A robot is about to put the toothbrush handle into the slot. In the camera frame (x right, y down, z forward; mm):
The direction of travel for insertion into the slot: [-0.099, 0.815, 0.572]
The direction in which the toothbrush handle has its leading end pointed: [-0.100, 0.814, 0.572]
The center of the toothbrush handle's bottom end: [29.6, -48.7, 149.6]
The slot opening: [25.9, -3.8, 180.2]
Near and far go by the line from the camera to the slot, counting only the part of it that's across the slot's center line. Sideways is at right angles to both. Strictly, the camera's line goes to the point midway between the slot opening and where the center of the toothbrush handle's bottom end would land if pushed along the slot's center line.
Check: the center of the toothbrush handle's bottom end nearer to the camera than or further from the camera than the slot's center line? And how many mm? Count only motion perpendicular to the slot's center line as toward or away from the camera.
Further, 0.4 mm
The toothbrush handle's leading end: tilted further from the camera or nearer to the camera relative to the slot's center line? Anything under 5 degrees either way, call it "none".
none
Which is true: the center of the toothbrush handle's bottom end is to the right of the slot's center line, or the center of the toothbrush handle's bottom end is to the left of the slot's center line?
Left
